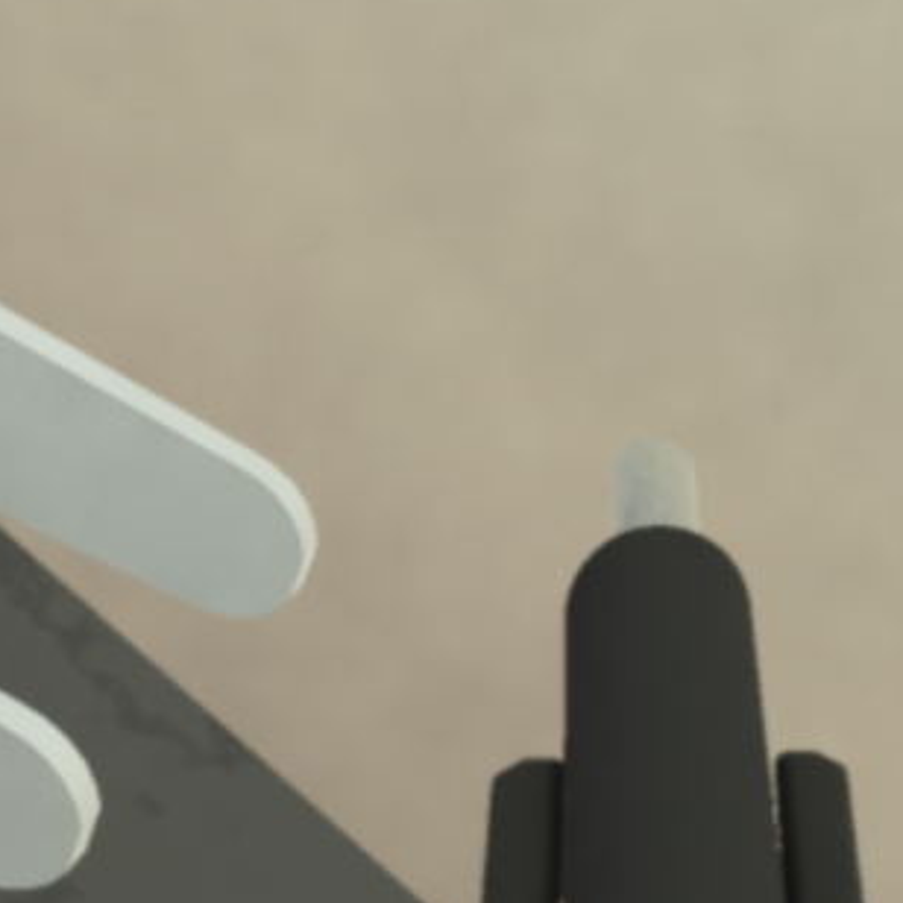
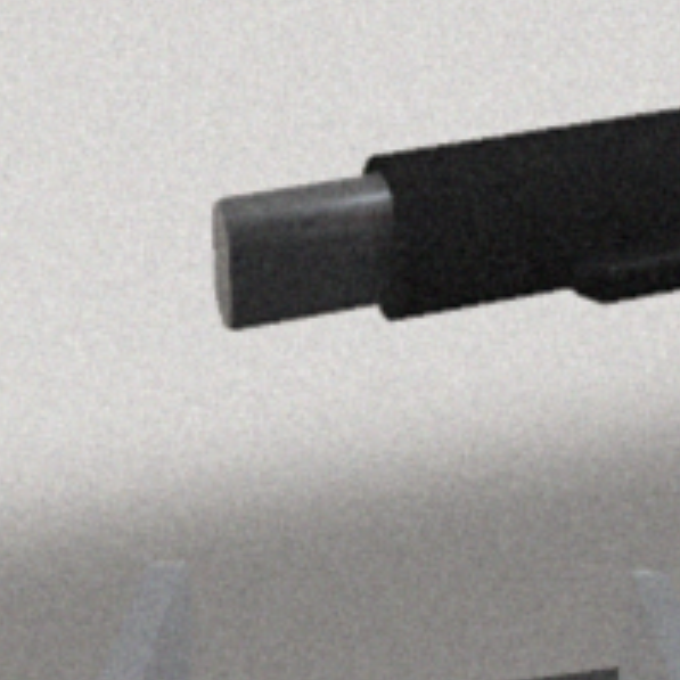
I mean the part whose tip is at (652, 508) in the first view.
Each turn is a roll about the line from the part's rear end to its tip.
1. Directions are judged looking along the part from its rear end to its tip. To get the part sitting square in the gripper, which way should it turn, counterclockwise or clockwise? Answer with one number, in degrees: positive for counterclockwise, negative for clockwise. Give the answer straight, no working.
0
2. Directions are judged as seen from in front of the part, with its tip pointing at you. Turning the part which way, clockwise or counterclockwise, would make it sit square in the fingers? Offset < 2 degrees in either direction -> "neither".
neither
